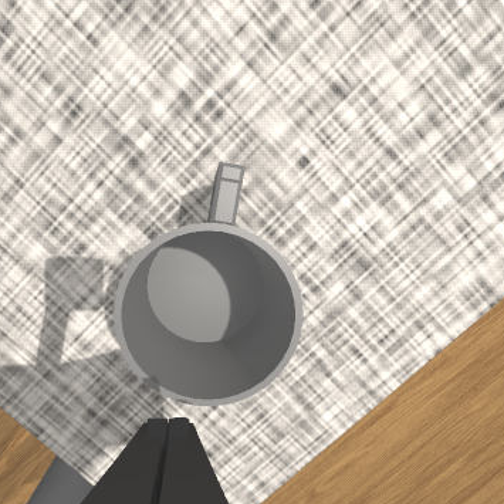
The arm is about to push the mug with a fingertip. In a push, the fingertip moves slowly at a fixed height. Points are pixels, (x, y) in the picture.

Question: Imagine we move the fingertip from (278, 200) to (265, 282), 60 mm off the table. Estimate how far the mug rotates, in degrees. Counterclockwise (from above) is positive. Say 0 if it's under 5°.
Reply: -24

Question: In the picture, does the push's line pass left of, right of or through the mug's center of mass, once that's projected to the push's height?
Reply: Right of it

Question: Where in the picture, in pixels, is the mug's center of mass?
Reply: (207, 287)

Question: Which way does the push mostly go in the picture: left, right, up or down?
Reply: down
